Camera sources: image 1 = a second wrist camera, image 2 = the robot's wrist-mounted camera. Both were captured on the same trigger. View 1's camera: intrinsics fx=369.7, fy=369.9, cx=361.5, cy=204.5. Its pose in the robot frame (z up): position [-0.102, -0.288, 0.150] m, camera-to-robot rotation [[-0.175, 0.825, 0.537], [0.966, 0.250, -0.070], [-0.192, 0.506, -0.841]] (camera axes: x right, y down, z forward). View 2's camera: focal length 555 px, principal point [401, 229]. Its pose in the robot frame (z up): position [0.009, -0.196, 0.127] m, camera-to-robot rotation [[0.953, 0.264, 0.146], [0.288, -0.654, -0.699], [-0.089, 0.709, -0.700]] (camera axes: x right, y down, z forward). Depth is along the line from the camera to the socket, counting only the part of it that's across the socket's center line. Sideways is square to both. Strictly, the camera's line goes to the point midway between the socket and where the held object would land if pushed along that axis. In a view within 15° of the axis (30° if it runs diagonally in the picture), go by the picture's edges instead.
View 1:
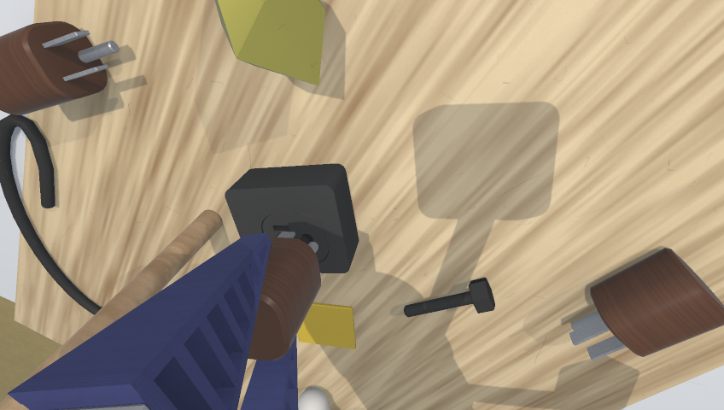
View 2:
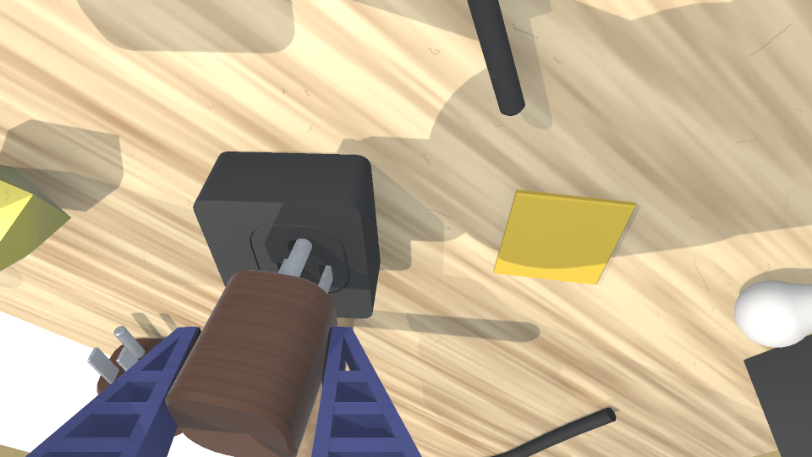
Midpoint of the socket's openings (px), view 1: [294, 239]
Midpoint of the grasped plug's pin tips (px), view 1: [301, 245]
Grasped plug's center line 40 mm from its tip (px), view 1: [262, 301]
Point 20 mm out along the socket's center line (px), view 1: [278, 267]
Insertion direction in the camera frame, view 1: [0.19, -0.51, 0.84]
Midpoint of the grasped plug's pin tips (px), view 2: [307, 256]
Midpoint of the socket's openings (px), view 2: [300, 261]
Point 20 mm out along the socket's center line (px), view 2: [284, 316]
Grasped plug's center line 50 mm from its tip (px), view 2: [237, 417]
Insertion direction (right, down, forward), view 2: [0.09, -0.71, 0.70]
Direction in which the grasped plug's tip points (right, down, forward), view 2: [0.20, -0.70, 0.68]
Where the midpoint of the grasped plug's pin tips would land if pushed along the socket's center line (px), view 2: [307, 254]
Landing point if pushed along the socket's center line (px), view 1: [302, 244]
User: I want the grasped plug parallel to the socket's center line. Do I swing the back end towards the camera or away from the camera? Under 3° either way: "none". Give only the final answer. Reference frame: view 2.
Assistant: none
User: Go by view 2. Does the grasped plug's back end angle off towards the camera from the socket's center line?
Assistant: No
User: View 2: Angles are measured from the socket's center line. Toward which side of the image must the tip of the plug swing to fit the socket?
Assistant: Left
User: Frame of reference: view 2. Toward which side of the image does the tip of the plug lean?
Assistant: Right
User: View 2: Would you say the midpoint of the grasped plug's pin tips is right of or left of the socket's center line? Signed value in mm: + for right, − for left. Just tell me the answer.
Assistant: 1
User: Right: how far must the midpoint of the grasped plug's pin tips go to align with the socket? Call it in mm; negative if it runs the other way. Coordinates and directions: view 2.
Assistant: -1
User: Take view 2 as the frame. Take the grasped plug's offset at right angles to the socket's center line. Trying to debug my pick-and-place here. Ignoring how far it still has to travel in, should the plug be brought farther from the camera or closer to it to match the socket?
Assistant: Farther
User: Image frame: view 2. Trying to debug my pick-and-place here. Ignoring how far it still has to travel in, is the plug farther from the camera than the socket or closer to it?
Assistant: Closer
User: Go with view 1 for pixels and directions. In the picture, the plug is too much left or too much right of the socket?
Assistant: Too much right
